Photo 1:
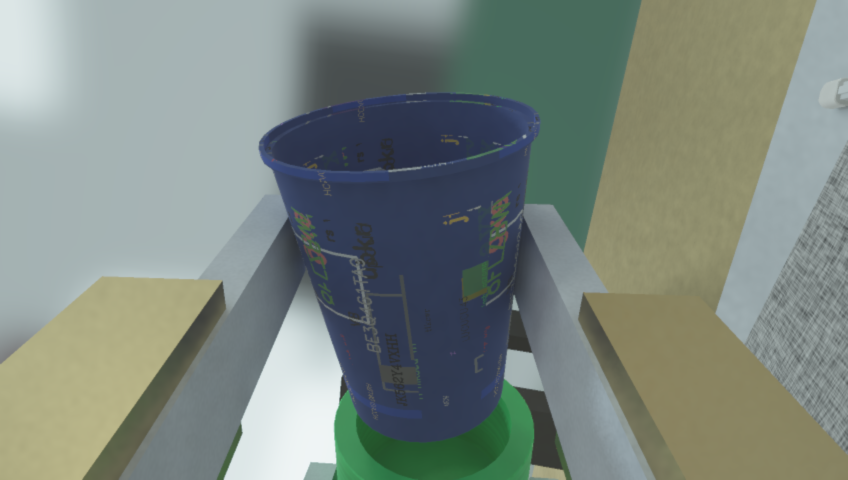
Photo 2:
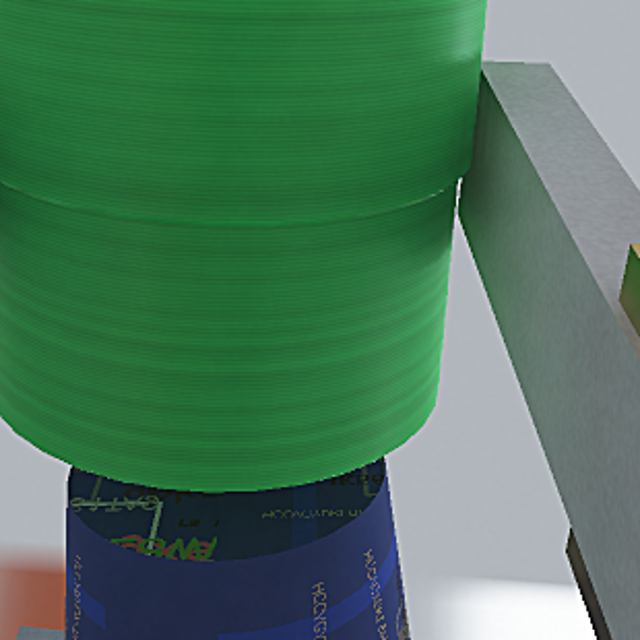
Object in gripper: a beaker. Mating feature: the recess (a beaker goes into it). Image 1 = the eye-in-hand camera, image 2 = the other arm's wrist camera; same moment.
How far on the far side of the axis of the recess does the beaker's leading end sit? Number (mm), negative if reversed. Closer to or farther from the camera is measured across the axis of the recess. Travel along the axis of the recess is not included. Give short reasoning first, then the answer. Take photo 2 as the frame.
Photo 2: tip at (226, 465), recess at (214, 364)
Photo 1: tip at (426, 382), recess at (433, 416)
Let g be the gap along the axis, d the offset away from photo 2's camera, and s the offset to the right in photo 2
s ≈ 2.2 mm
In photo 2 it looks 14.2 mm out along the axis: 0.89 g - 0.46 d = 14.2
In photo 1 it looks 9.9 mm out along the axis: 0.72 g + 0.69 d + 0.03 s = 9.9
Solving: g = 15.2 mm, d = -1.6 mm
Answer: -1.6
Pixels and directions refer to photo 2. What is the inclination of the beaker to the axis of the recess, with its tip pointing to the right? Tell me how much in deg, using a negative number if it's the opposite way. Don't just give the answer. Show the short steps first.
Tip at (226, 465)
20 mm back along its center line: (234, 586)
If it were straight, that would be at (222, 583)
The difference has a component of 12.0 px to the right
At about 6.72 px/mm, that's 12.0 / 6.72 = 1.8 mm
Its tail end leans asin(1.8 / 20) = 5° that way, so its tip points to the left
Answer: -5
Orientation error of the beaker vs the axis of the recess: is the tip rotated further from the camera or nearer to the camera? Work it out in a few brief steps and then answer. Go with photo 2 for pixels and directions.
Tip at (226, 465)
20 mm back along its center line: (234, 586)
If it were straight, that would be at (222, 583)
The difference has a component of 4.1 px nearer to the camera
At about 4.47 px/mm, that's 4.1 / 4.47 = 0.9 mm
Its tail end leans asin(0.9 / 20) = 3° that way, so its tip points further from the camera
Answer: Further
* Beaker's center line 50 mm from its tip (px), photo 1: (411, 234)
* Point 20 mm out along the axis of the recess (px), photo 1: (434, 365)
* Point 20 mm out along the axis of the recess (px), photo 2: (210, 487)
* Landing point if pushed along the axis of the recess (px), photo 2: (229, 370)
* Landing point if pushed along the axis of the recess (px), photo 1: (426, 420)
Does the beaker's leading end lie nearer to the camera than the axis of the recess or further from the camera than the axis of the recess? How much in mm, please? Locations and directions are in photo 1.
Nearer, 1.5 mm
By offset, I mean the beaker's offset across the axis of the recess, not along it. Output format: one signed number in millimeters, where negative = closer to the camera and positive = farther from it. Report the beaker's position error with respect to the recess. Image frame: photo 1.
-1.5
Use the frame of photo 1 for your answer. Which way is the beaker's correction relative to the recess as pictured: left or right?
Right
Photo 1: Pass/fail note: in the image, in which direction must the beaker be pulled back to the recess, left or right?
Right
